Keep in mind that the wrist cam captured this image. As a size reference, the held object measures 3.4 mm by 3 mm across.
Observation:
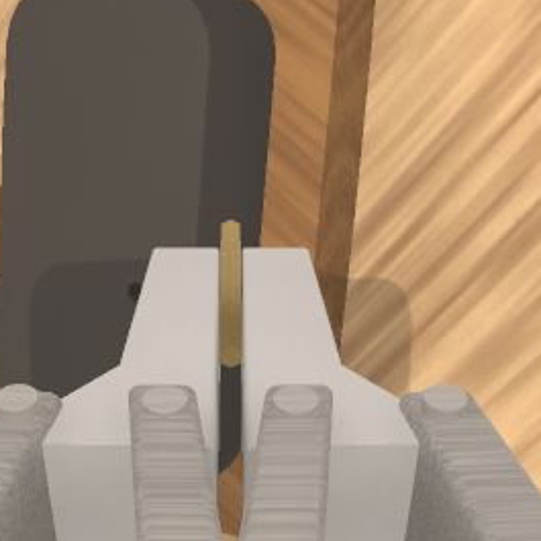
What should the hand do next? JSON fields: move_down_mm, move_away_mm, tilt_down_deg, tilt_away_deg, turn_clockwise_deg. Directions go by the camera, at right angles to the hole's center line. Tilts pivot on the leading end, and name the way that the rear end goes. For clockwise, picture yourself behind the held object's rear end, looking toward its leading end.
{"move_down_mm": 4.3, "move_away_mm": 24.9, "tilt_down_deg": -27, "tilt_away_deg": 17, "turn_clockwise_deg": 1}
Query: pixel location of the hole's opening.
(136,292)
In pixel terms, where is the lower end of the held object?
(230,228)
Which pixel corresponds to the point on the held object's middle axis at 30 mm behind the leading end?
(230,334)
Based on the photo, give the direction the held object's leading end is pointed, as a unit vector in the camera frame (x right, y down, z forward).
[0.00, -0.50, 0.86]
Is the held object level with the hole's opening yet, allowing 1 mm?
No
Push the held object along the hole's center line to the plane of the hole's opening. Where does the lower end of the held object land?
(245,223)
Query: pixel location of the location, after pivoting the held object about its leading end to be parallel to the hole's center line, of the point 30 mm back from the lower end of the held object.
(132,263)
